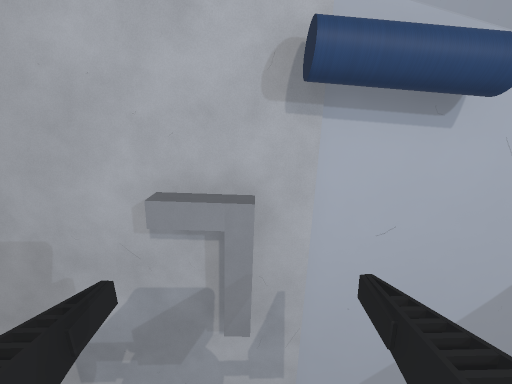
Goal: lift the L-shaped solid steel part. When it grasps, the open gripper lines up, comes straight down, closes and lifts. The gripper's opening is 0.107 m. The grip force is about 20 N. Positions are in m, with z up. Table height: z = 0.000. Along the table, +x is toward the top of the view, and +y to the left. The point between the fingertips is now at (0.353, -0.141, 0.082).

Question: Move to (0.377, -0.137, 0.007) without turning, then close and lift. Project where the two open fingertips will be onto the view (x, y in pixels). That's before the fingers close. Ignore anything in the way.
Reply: (162, 193) and (314, 189)

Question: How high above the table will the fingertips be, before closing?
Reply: 0.007 m

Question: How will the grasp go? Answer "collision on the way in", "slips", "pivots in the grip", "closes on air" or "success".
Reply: collision on the way in
